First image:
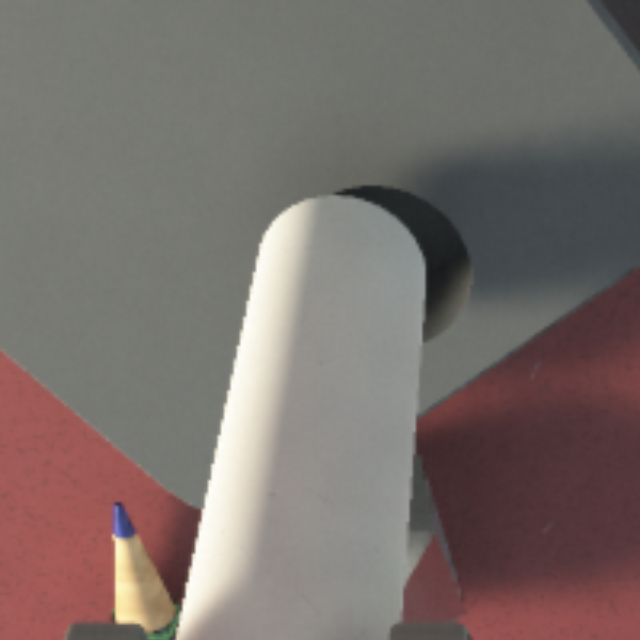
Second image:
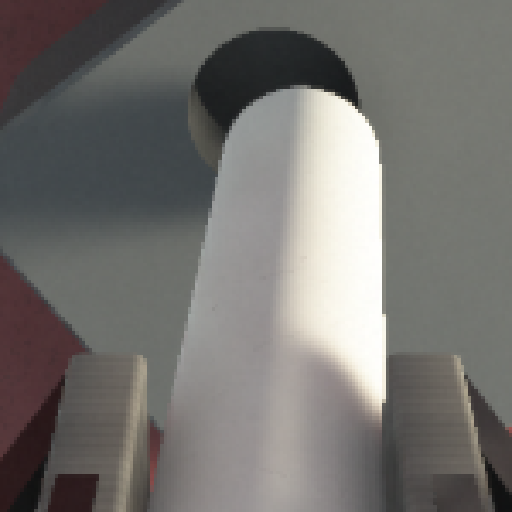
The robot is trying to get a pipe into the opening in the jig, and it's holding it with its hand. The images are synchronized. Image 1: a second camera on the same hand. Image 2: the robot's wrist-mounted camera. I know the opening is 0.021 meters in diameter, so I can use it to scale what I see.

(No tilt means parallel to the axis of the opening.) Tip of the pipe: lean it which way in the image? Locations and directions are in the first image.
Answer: Right

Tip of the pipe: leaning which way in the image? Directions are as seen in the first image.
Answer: Left

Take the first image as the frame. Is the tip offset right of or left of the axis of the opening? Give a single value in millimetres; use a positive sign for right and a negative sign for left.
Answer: -4.2

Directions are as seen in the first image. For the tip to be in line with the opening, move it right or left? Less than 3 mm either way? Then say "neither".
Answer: Right

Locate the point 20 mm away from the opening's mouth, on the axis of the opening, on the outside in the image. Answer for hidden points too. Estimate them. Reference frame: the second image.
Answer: (274, 171)

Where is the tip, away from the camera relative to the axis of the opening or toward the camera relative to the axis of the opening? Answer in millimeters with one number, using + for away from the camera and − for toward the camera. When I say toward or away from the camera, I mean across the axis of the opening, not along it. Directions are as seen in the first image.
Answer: -2.6

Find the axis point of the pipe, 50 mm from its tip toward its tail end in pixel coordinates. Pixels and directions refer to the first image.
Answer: (302, 555)

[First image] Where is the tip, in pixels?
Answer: (342, 273)

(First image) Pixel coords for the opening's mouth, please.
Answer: (382, 270)

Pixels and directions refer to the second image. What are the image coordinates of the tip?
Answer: (301, 163)

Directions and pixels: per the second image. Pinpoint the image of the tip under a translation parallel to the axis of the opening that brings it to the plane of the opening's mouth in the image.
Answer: (299, 142)

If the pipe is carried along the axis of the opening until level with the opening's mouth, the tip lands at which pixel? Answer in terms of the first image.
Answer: (350, 240)

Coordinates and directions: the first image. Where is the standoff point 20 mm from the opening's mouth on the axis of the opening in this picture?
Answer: (362, 364)

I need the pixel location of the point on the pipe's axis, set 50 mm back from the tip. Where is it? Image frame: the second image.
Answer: (283, 351)

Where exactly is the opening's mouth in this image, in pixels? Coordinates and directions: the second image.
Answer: (273, 112)
